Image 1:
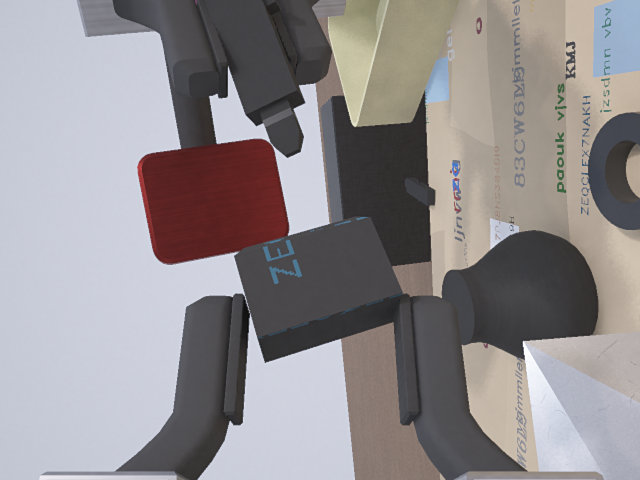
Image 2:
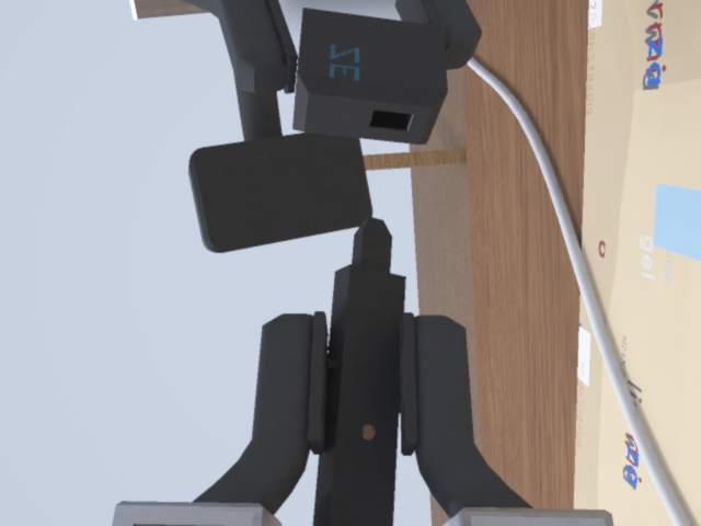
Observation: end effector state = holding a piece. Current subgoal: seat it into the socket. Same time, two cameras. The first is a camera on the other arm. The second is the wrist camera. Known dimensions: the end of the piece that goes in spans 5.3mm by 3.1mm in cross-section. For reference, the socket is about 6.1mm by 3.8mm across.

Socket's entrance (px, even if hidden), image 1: (321, 240)
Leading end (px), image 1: (292, 153)
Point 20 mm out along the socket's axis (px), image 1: (289, 152)
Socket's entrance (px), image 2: (390, 120)
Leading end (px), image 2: (374, 219)
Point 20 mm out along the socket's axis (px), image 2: (392, 229)
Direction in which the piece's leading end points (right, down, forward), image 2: [0.08, -0.95, 0.30]
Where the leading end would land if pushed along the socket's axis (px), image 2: (374, 155)
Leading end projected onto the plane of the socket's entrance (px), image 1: (316, 215)

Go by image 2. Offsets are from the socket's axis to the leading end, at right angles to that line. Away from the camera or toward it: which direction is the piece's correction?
Toward the camera.

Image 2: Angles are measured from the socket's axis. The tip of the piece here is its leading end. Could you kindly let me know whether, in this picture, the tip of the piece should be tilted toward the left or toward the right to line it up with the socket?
The tip should be tilted toward the left.

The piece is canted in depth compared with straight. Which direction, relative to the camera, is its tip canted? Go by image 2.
Toward the camera

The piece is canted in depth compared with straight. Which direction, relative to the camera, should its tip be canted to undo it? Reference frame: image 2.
Away from the camera

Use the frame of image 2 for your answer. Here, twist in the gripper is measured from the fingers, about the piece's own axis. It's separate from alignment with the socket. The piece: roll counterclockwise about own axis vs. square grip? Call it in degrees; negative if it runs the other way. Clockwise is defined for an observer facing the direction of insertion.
-29

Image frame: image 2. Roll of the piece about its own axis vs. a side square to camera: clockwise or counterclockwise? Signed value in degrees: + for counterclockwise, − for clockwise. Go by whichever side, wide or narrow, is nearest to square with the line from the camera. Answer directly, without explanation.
-28

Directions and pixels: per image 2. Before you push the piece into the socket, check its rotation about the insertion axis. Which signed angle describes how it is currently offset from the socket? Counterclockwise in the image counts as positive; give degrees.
-20°

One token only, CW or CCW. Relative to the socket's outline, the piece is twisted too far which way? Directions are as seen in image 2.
CW

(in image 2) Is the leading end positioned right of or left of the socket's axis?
Left

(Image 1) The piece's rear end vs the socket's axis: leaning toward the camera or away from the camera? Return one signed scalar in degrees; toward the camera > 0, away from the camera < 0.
11

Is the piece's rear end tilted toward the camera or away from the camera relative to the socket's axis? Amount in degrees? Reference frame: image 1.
11° toward
